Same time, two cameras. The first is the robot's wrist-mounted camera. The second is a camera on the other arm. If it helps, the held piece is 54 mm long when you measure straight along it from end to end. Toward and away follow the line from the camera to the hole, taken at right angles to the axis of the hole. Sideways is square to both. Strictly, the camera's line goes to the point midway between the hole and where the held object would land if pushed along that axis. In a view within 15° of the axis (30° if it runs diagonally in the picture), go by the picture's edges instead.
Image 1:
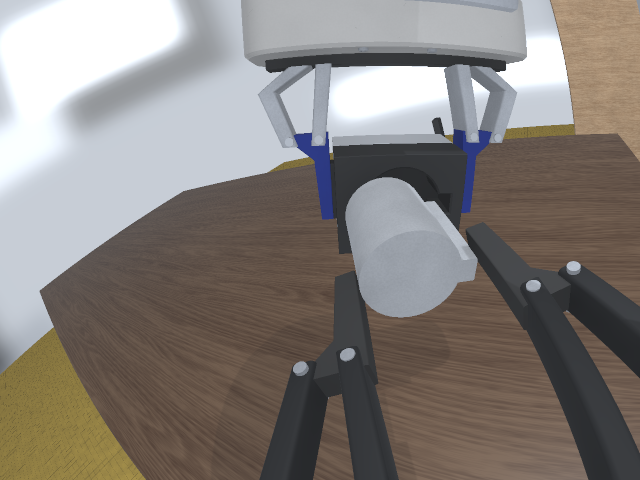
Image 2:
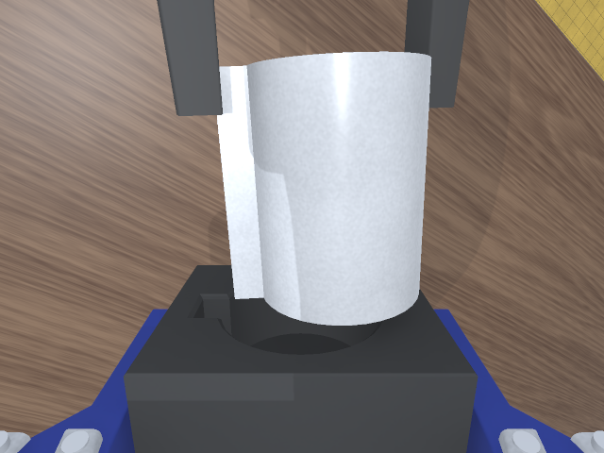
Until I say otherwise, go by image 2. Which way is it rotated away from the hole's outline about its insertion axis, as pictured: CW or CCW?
CCW
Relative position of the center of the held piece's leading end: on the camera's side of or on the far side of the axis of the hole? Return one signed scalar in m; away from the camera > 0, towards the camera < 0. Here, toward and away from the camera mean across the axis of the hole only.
0.003
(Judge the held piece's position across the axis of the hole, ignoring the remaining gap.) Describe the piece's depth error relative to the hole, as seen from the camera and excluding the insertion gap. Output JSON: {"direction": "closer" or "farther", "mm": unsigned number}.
{"direction": "farther", "mm": 3}
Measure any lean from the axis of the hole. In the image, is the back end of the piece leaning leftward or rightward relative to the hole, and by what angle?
Leftward, 2°
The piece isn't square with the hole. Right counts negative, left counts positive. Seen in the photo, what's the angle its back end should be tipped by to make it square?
-2°
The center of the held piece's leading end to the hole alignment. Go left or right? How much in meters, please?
left, 0.010 m
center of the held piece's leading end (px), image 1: (384, 214)
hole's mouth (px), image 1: (402, 205)
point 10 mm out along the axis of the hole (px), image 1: (406, 214)
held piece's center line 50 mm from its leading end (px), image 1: (409, 271)
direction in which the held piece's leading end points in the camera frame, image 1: [-0.03, -0.51, 0.86]
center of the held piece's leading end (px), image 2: (339, 284)
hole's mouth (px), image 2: (300, 305)
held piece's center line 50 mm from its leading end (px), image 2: (336, 84)
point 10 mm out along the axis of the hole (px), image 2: (300, 270)
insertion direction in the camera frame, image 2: [0.00, 0.96, 0.29]
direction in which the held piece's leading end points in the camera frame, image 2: [0.04, 0.96, 0.29]
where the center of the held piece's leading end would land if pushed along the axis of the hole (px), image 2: (338, 301)
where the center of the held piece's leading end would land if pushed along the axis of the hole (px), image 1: (383, 210)
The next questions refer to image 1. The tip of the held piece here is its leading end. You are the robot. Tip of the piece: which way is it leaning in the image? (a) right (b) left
b
